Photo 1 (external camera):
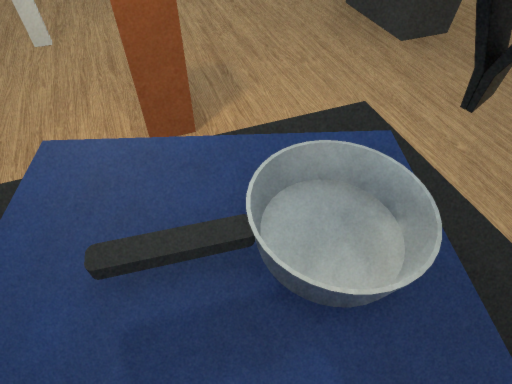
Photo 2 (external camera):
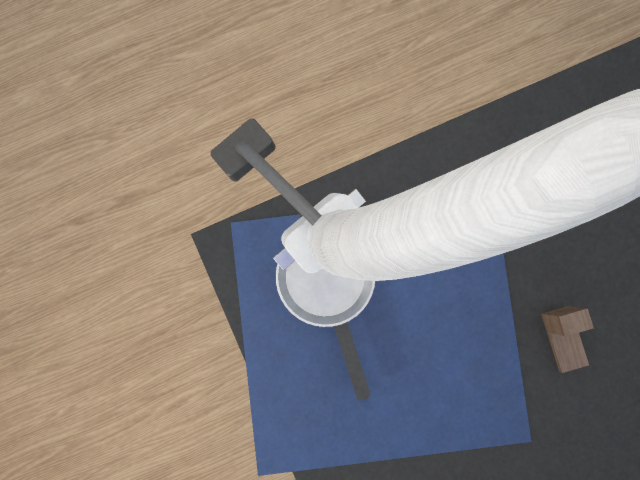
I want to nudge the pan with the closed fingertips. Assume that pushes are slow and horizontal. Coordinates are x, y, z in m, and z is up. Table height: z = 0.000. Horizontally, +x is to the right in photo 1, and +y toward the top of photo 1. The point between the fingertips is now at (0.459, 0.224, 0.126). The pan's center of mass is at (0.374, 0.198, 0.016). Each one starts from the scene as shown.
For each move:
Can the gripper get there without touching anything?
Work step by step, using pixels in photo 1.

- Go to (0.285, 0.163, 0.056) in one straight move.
Path of the gripper's tip: (476, 100) to (214, 232)
Height above the table: 0.126 m to 0.056 m
Nothing is in the way.
Answer: Yes

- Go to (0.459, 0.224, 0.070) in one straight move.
Path of the gripper's tip: (476, 100) to (439, 161)
Height above the table: 0.126 m to 0.070 m
Nothing is in the way.
Answer: Yes
